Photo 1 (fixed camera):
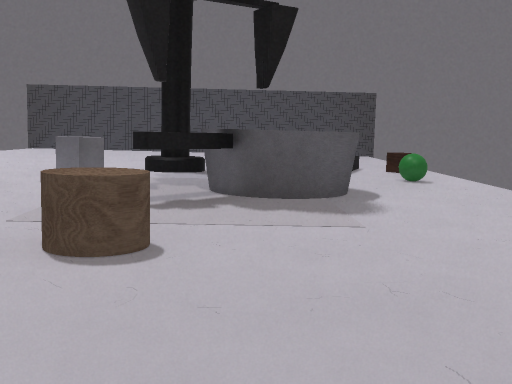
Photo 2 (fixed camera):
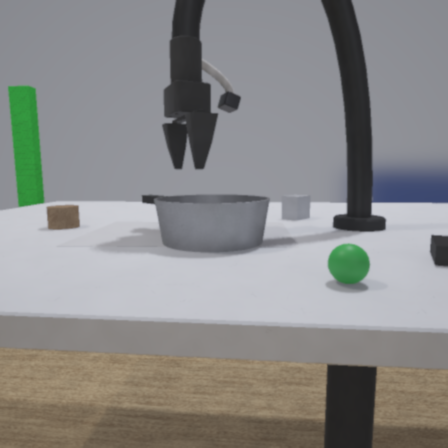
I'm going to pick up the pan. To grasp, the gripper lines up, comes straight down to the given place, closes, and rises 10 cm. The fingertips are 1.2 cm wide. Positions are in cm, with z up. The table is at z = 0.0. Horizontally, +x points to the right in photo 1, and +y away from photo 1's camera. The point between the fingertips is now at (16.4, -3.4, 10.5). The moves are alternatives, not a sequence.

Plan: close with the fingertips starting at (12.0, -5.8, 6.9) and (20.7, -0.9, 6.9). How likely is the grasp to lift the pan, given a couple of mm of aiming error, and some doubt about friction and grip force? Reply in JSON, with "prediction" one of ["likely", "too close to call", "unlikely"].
{"prediction": "unlikely"}

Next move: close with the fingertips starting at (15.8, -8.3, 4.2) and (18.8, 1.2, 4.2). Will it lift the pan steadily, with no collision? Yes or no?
No
